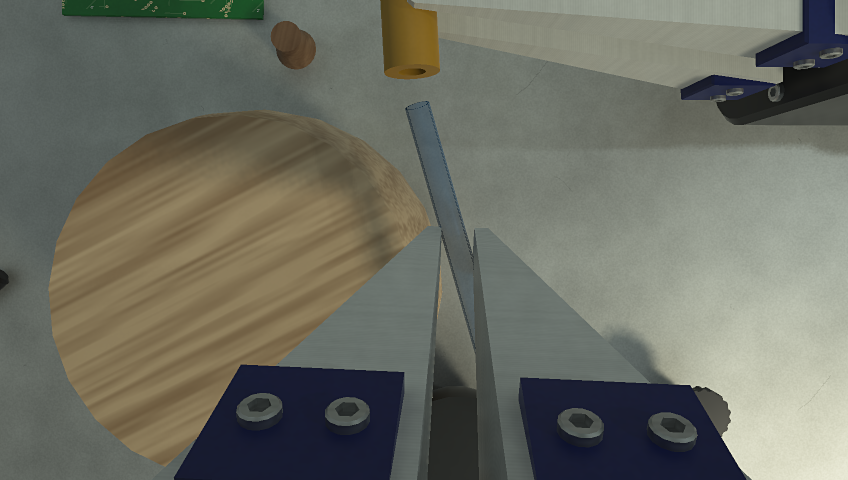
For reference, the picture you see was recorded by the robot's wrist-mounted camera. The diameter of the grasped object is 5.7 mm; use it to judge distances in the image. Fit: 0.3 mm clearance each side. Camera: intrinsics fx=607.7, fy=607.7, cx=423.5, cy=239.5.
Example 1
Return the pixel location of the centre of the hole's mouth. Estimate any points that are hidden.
(412, 72)
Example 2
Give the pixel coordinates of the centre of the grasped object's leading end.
(417, 105)
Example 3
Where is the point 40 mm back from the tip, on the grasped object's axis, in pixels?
(465, 274)
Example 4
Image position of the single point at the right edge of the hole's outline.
(425, 71)
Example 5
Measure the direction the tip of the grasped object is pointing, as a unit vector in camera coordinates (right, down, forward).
[-0.27, -0.96, 0.00]
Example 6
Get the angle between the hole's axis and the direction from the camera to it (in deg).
75°
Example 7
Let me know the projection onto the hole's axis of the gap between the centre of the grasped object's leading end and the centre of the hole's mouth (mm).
8 mm
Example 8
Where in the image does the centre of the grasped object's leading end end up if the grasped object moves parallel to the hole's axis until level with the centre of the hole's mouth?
(415, 69)
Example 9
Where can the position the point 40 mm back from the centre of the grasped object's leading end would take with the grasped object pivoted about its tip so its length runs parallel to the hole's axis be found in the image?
(426, 281)
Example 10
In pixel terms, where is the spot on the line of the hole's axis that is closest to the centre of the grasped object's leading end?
(414, 107)
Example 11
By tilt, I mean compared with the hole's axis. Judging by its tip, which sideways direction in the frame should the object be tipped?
Right
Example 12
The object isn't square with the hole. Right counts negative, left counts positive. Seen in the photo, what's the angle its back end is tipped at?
-13°
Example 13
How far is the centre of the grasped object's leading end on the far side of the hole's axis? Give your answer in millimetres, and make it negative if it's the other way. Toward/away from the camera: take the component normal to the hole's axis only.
-2
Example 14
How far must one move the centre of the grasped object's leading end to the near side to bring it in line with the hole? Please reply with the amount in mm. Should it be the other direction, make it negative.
-2
